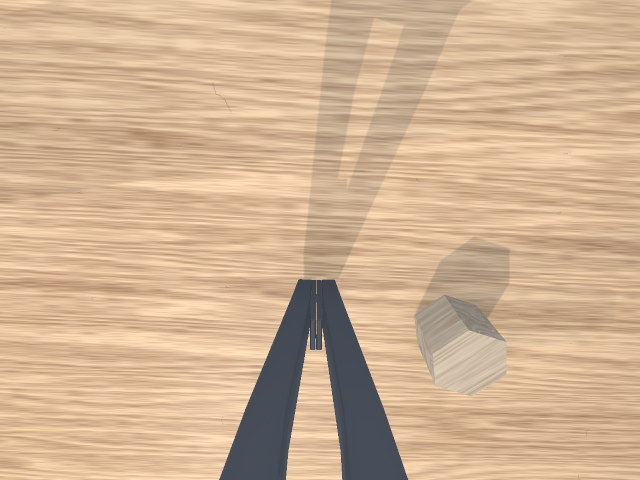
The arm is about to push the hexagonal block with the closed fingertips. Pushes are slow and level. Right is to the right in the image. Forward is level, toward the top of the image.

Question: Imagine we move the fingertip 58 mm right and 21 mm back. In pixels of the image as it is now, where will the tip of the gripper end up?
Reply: [425, 327]

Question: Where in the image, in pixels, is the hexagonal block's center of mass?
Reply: [457, 343]

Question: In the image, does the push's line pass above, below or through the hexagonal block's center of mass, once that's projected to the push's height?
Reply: Through it

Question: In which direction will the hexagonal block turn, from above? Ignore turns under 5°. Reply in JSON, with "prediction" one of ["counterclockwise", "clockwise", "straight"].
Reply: {"prediction": "straight"}
